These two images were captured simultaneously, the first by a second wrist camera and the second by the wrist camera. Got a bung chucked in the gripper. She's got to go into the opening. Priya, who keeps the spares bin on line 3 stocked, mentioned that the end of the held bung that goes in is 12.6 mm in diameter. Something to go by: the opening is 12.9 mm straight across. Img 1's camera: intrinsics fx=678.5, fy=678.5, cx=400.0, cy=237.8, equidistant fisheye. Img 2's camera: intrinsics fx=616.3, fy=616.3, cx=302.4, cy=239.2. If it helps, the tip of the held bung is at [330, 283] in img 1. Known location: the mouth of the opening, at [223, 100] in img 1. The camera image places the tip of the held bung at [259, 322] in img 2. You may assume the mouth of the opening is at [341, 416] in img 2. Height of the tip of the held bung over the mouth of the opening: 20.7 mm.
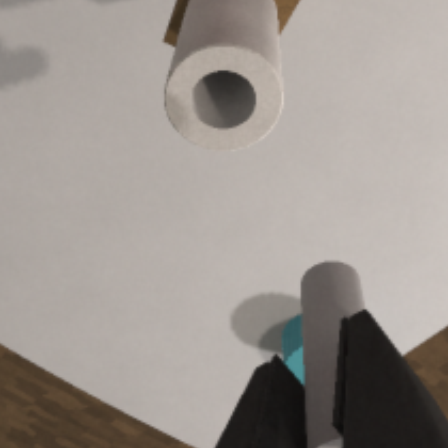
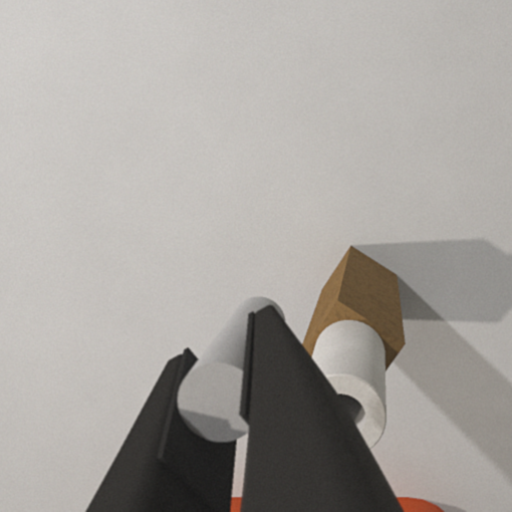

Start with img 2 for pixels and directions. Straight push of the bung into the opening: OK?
No. Tilt the bung's back end 2° left, pivoting on its tip. Shift the bung 25.6 mm right and 25.7 mm farther from the camera. Then push it straight in.
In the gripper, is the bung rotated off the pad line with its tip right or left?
Left
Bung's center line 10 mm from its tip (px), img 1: [334, 319]
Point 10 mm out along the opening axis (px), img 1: [221, 125]
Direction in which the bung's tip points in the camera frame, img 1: [-0.15, -0.62, 0.77]
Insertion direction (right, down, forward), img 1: [-0.18, -0.62, 0.76]
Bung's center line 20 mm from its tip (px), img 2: [243, 354]
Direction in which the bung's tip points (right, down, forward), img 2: [0.09, -0.18, 0.98]
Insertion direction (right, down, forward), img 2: [0.12, -0.18, 0.98]
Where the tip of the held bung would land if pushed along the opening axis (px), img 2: [274, 297]
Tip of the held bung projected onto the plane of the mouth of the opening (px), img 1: [320, 220]
